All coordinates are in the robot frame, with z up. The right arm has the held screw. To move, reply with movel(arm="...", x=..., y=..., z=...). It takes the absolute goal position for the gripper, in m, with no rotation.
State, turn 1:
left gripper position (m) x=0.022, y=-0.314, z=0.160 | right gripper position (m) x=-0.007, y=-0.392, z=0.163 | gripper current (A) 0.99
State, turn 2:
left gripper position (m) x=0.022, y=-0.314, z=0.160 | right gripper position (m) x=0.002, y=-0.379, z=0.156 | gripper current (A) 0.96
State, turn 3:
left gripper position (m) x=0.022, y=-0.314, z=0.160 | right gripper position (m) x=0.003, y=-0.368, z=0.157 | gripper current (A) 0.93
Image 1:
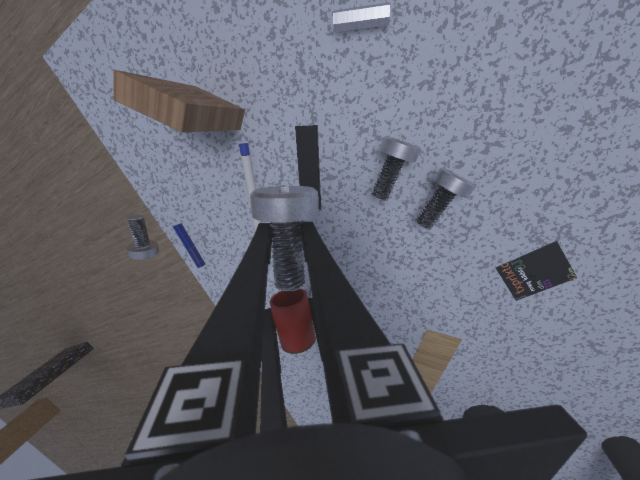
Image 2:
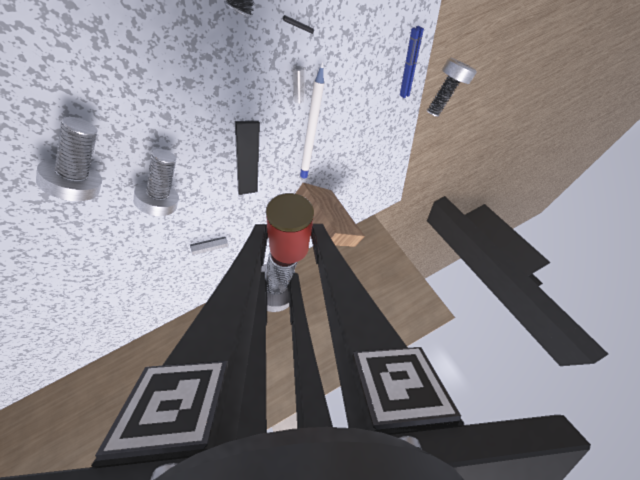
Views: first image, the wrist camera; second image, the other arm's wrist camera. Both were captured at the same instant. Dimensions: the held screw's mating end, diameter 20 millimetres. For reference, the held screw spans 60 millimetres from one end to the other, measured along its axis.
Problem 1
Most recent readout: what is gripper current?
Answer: 0.93 A
